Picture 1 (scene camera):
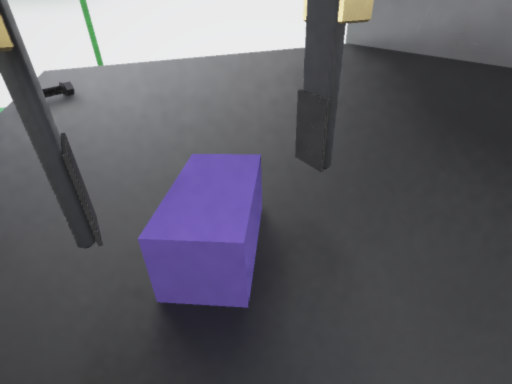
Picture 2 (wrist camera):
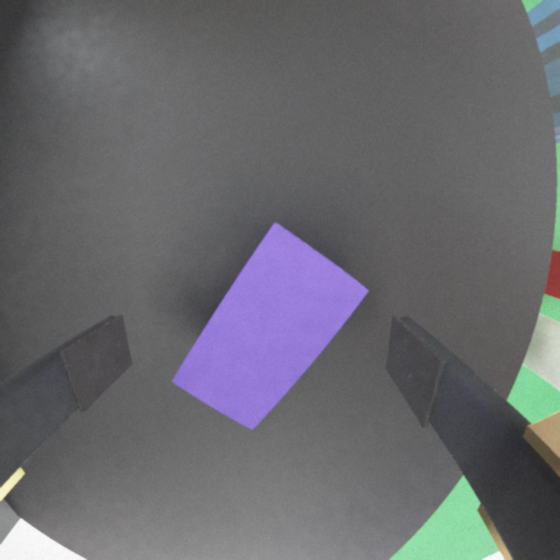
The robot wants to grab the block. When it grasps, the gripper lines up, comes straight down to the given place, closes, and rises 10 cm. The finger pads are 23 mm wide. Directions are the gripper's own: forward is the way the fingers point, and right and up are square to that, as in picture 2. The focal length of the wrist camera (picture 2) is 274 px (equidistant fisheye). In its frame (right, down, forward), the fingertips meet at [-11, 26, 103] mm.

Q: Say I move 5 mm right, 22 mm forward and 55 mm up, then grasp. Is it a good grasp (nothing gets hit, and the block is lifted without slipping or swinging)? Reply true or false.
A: false
